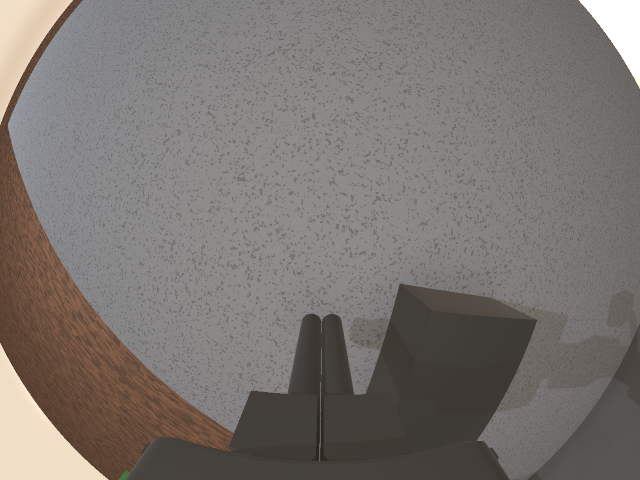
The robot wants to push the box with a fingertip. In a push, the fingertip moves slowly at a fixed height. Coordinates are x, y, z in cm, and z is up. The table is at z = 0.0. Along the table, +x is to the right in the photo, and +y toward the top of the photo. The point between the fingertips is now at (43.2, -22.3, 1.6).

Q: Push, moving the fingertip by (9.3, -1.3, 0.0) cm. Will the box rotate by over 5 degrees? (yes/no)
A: yes
